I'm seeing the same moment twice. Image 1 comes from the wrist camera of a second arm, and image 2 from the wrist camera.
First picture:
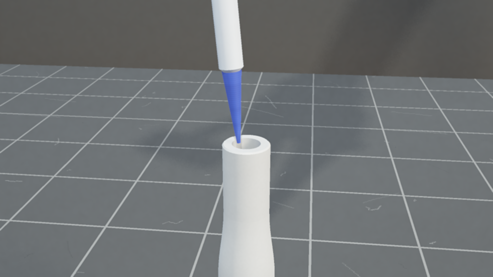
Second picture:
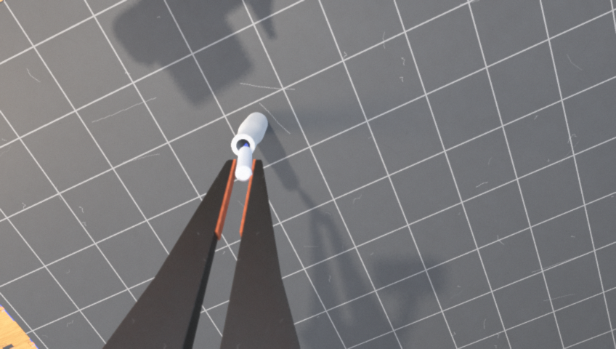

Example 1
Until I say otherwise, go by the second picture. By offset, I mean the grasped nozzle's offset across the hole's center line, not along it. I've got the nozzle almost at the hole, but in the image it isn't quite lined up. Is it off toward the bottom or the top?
top
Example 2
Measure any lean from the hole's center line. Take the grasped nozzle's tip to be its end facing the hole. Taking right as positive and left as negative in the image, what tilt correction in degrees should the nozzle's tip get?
6°
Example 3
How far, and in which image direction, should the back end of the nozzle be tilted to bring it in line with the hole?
6° to the left
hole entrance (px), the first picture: x=246, y=143
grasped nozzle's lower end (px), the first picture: x=238, y=142
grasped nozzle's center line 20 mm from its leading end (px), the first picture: x=232, y=75
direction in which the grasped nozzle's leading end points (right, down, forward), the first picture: [0.09, 0.94, 0.33]
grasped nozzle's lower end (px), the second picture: x=246, y=144
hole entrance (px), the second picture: x=243, y=145
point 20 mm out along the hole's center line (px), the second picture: x=238, y=153
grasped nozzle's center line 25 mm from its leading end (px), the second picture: x=245, y=153
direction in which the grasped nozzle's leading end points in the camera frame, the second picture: [-0.15, -0.28, 0.95]
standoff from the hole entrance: 0.2 mm
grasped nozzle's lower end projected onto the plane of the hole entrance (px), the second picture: x=246, y=144
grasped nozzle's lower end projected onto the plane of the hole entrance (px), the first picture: x=238, y=143
